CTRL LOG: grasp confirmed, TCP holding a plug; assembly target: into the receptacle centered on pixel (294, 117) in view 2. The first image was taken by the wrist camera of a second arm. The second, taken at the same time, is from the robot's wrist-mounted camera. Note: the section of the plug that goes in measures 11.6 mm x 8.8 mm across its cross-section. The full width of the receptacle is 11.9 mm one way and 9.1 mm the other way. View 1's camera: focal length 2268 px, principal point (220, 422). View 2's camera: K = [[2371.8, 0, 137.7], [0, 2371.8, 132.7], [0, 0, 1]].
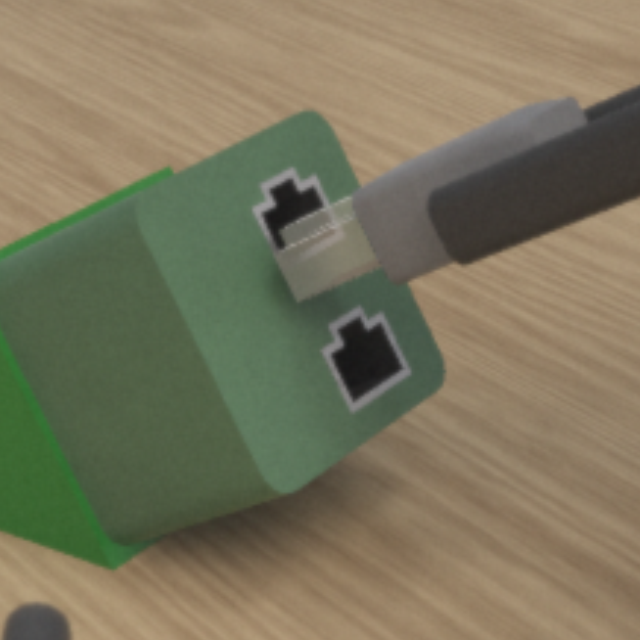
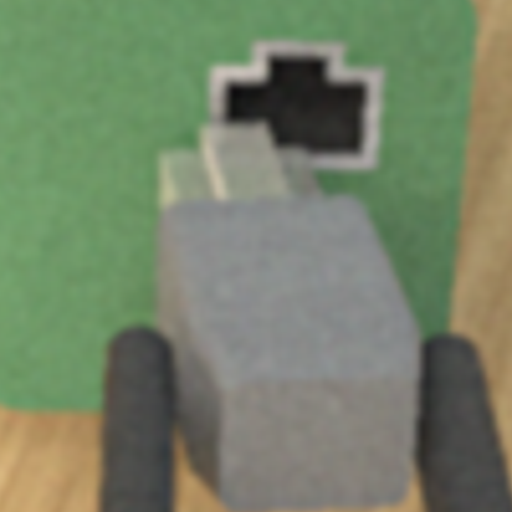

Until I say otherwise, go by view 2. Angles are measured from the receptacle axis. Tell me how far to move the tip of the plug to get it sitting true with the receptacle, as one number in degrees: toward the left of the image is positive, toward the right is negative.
-5°
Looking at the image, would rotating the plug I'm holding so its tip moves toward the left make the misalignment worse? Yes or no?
Yes
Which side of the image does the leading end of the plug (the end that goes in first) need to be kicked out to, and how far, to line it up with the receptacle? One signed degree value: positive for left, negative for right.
-5°
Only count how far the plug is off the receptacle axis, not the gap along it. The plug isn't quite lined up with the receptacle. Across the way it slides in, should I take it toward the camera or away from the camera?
toward
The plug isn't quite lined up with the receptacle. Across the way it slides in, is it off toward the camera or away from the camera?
away
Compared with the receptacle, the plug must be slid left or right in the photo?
Right
